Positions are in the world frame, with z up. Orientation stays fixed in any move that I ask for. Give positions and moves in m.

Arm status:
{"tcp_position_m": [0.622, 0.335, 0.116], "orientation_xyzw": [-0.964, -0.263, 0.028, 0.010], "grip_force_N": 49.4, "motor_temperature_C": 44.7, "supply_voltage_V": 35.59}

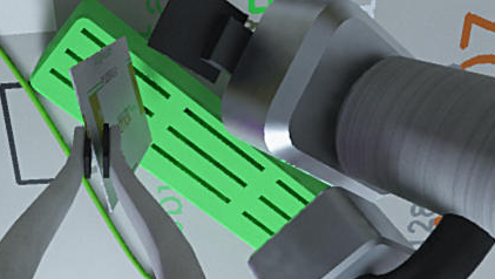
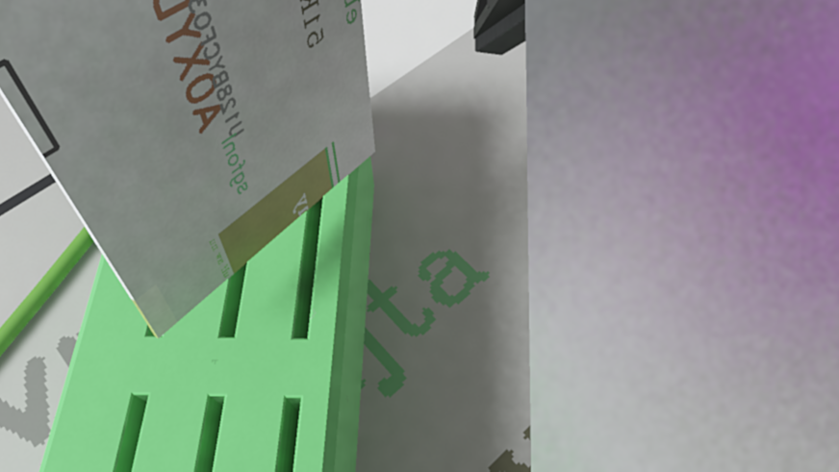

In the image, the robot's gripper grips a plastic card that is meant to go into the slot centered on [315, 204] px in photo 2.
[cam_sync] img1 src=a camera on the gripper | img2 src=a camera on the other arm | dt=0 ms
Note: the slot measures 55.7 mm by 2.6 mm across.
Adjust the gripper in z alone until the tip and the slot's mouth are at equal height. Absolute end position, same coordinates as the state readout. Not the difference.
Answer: [0.622, 0.335, 0.108]
